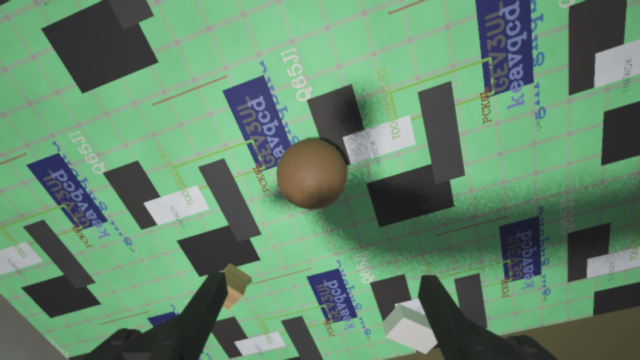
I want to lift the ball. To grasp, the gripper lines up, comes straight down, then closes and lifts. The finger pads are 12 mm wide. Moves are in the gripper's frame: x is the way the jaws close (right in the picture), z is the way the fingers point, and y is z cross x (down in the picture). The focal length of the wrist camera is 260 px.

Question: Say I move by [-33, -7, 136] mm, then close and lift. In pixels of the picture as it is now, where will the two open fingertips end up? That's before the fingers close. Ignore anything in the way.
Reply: [242, 165] and [331, 166]

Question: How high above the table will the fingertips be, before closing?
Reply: 41 mm

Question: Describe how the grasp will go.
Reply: A finger hits the ball on the way in.

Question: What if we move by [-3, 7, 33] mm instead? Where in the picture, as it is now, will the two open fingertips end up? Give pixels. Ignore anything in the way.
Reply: [243, 248] and [391, 250]

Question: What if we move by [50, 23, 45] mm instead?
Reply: [338, 260] and [471, 262]
